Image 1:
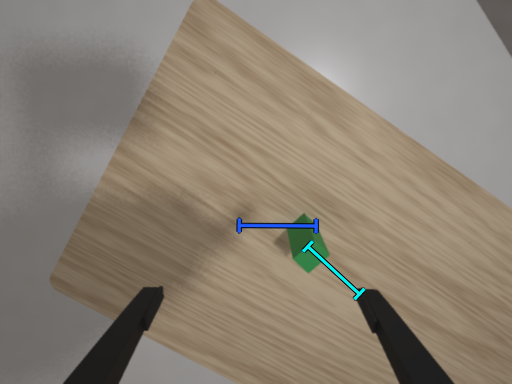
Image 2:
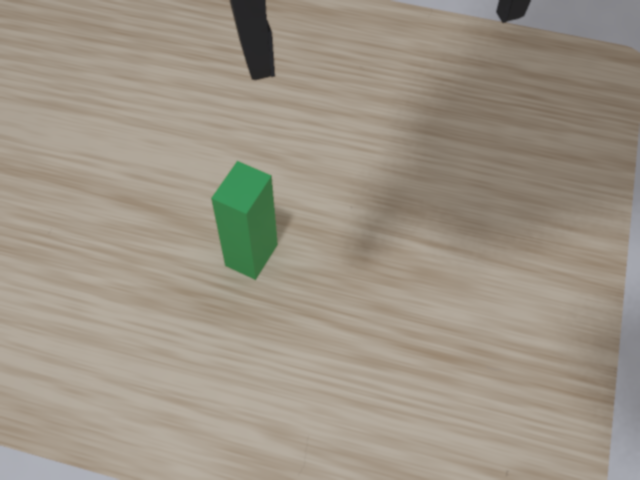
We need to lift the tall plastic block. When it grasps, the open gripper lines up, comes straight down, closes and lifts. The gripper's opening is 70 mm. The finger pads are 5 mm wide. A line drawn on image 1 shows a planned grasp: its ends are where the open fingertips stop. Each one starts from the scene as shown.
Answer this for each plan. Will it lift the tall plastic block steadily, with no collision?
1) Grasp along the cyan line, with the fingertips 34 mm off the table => No
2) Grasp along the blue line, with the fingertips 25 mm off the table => No
